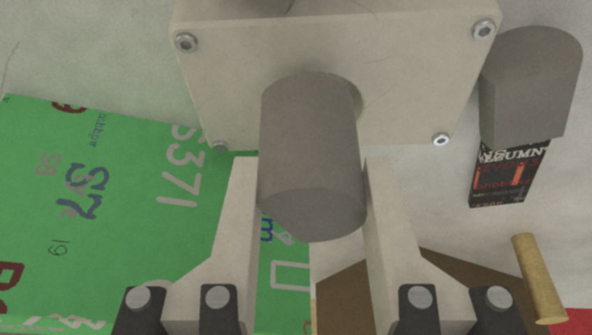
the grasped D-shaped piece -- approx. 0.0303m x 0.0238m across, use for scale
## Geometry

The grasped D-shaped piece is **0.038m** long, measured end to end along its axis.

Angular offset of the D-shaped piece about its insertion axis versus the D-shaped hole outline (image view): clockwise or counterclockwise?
counterclockwise
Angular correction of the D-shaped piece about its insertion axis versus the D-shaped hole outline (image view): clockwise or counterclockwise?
clockwise
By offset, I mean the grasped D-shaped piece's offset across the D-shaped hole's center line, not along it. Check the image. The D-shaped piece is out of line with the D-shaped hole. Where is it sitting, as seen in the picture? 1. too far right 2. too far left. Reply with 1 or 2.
2
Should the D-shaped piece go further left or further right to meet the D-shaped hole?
right
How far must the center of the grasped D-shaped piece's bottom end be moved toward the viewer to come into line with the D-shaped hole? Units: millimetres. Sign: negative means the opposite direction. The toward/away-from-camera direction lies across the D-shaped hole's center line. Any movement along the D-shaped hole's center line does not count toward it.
-13
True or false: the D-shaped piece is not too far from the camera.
True
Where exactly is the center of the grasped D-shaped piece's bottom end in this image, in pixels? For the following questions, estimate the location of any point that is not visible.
(305, 110)
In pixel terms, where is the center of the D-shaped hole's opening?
(314, 110)
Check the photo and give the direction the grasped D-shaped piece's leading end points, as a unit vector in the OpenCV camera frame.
[-0.01, -0.82, 0.57]
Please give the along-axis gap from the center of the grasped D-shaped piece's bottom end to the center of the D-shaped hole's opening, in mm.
12 mm
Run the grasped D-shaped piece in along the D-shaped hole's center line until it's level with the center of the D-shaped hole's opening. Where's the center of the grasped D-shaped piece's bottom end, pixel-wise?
(304, 84)
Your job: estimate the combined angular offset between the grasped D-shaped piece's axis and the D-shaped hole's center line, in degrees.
0°
